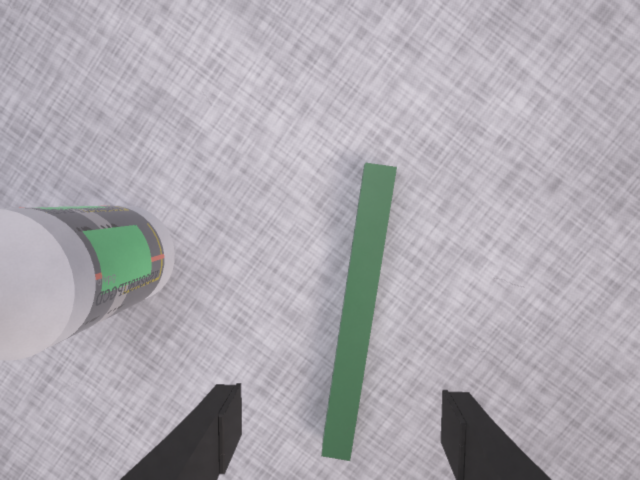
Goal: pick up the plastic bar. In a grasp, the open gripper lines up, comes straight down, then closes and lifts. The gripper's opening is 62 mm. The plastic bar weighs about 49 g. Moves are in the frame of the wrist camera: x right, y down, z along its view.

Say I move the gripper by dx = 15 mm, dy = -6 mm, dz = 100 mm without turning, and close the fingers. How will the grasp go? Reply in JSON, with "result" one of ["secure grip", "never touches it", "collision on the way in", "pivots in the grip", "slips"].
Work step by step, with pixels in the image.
Open fingertips: [302, 324] and [413, 326]
Their height above the table: 23 mm
Way in: clear.
Between the pads: nothing. They close 5 mm short of it.
Answer: {"result": "never touches it"}

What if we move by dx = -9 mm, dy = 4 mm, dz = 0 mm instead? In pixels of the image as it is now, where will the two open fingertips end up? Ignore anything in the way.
[212, 422] and [410, 429]

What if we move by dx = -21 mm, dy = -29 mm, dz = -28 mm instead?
[138, 337] and [389, 343]

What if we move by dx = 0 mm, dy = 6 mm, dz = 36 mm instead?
[258, 387] and [414, 392]

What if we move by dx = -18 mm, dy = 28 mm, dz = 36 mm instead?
[214, 442] and [368, 448]

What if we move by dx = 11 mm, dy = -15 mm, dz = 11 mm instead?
[280, 350] and [464, 355]
